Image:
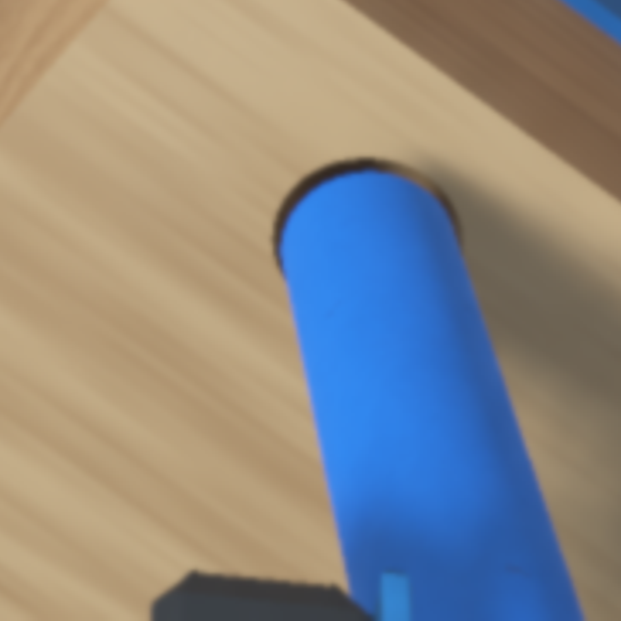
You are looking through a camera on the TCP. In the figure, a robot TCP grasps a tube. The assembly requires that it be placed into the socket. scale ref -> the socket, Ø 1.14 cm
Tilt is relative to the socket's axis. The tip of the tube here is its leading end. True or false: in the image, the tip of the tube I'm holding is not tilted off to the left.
False
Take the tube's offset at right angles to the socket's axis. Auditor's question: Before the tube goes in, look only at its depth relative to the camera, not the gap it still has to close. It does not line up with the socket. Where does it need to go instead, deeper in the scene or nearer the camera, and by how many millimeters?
Deeper in the scene, 3.1 mm
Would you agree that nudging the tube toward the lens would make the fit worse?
Yes
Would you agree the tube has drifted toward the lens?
Yes
